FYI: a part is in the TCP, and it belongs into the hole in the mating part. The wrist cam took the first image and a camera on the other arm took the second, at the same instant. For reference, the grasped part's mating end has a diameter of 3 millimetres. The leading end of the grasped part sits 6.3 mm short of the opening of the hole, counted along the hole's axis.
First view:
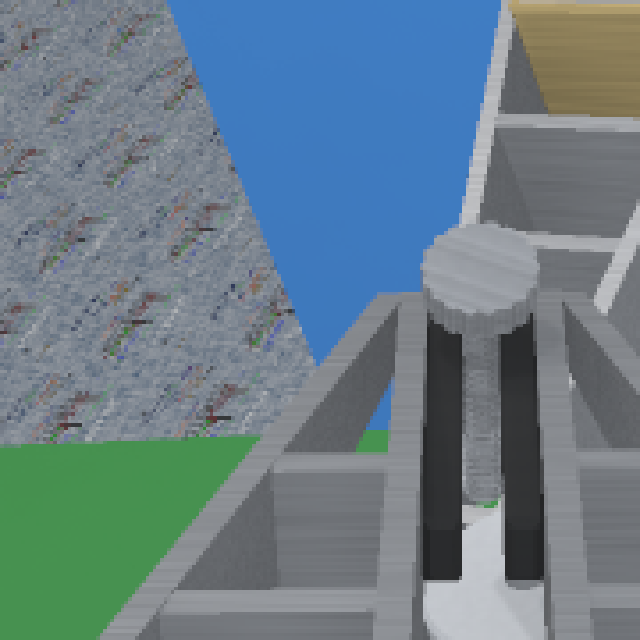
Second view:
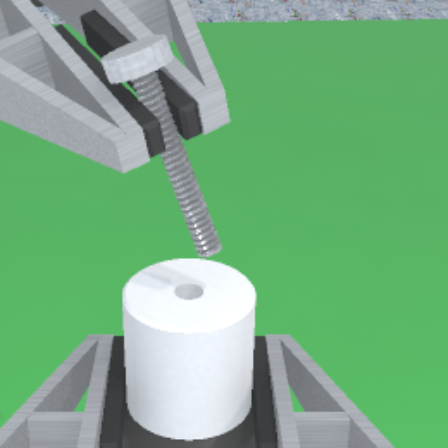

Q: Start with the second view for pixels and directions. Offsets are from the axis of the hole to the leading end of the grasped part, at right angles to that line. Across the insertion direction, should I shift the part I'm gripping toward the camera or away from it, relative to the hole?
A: I should shift it away from the camera.
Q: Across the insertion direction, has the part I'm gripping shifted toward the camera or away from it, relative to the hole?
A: It has shifted toward the camera.
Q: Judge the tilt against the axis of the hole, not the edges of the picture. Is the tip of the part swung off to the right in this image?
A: Yes.
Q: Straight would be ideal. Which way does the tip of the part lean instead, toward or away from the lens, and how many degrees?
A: Toward the lens, 10°
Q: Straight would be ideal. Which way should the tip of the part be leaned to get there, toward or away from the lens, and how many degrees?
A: Away from the lens, 10°
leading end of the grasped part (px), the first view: [484, 486]
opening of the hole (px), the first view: [528, 572]
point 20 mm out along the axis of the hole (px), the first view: [453, 344]
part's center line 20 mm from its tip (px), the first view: [481, 307]
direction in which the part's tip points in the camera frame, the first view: [0.01, 0.63, 0.77]
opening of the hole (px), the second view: [188, 291]
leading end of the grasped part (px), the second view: [210, 251]
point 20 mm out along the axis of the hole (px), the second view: [188, 133]
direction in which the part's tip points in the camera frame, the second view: [0.34, 0.85, 0.41]
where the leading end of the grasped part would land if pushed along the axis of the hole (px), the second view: [209, 298]
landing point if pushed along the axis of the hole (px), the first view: [506, 553]
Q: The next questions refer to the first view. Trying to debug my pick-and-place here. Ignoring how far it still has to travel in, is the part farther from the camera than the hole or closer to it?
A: Farther
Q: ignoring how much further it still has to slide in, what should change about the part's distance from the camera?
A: make it closer
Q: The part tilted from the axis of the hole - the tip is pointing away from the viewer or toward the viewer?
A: away
